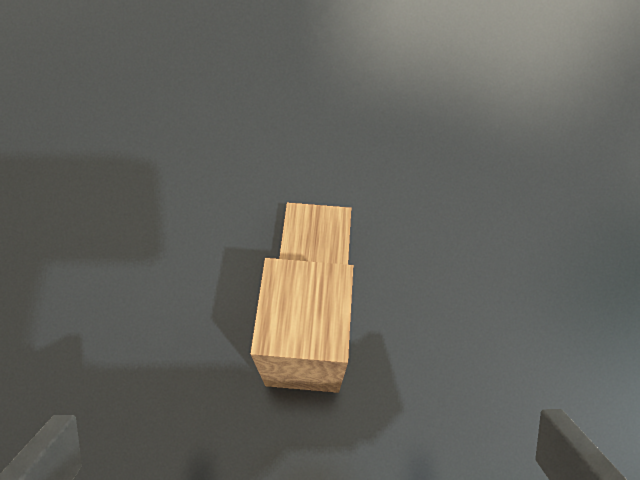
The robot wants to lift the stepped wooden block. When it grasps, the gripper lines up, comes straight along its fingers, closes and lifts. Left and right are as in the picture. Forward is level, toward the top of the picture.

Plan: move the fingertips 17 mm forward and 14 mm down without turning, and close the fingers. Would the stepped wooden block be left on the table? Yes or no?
Yes

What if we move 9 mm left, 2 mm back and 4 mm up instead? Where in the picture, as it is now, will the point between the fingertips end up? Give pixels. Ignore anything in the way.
[268, 446]

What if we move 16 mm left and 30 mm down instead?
[256, 446]

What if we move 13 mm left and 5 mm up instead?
[250, 434]
